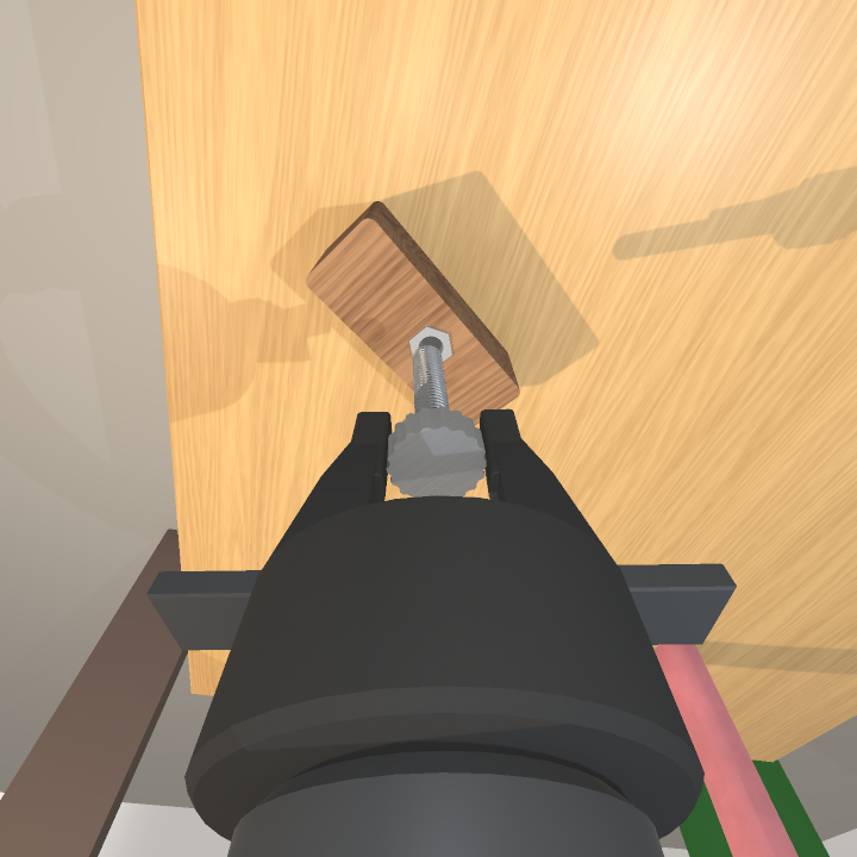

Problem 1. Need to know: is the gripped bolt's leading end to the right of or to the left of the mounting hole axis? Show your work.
Tip at (427, 357), mounting hole at (430, 347)
Gap along the axis ≈ 39.6 mm
Pushed straight in, it lands at (427, 320)
Its miss has a component of 3.3 px left
Scale that way ≈ 2.08 px/mm
Offset = 3.3 / 2.08 = 1.6 mm
Final answer: Left
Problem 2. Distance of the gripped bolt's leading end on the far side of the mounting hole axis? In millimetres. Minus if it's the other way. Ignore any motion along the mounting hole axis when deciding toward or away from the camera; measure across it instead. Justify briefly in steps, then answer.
Tip at (427, 357), mounting hole at (430, 347)
Gap along the axis ≈ 39.6 mm
Pushed straight in, it lands at (427, 320)
Its miss has a component of 27.9 px to the near side
Scale that way ≈ 1.94 px/mm
Offset = 27.9 / 1.94 = 14.4 mm
Final answer: -14.4
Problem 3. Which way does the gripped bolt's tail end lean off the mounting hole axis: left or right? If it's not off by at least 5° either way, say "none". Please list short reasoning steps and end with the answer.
Tip at (427, 357)
50 mm back along its center line: (434, 432)
If it were straight, that would be at (426, 430)
The difference has a component of 7.4 px right
At about 3.2 px/mm, that's 7.4 / 3.2 = 2.3 mm
Its tail end leans asin(2.3 / 50) = 3° that way, so its tip points left
Final answer: none
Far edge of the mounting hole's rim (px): (430, 359)
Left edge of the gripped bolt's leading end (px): (412, 358)
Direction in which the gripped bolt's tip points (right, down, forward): [-0.04, -0.59, 0.80]
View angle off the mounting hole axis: 25°
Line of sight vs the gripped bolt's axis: 28°
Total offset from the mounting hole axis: 14.5 mm
